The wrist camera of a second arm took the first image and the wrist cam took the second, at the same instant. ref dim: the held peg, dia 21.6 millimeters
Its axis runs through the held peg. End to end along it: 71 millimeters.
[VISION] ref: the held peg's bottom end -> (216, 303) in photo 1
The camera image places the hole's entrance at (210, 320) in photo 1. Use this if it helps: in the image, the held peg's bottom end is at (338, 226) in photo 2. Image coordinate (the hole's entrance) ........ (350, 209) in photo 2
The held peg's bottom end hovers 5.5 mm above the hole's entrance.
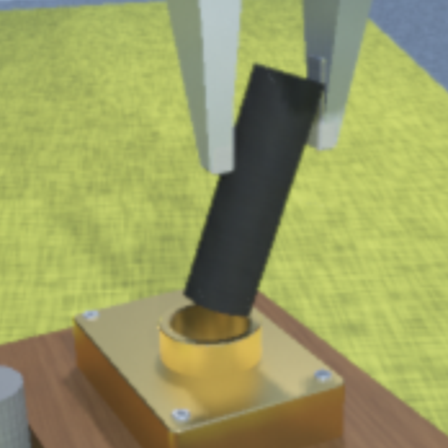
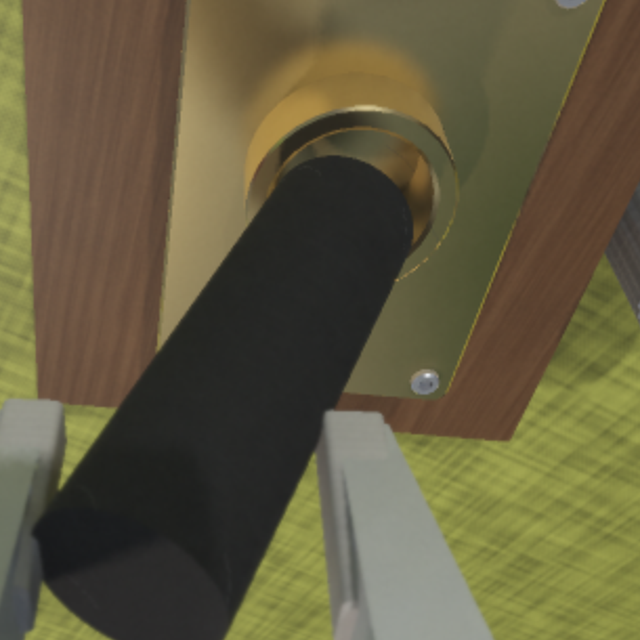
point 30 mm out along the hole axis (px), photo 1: (207, 228)
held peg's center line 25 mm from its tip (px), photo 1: (241, 224)
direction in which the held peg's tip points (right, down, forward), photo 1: [-0.28, 0.92, 0.27]
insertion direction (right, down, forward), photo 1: [0.05, 0.89, 0.45]
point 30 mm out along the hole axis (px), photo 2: (372, 335)
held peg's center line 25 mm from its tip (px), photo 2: (281, 323)
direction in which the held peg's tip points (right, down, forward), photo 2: [0.41, -0.67, 0.62]
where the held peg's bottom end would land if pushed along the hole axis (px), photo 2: (335, 206)
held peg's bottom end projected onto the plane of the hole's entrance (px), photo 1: (217, 319)
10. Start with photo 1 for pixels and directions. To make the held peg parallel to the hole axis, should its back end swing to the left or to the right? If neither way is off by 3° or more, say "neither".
left
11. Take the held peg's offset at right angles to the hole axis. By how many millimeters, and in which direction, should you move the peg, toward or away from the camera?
0.7 mm toward the camera
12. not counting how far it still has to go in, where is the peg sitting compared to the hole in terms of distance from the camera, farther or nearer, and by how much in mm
farther, 0.7 mm
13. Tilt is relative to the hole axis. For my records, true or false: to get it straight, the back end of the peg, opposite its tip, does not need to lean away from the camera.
True
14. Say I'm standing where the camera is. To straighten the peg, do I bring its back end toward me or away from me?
Toward
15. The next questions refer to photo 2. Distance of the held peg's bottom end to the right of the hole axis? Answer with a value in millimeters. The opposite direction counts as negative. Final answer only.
-2.1
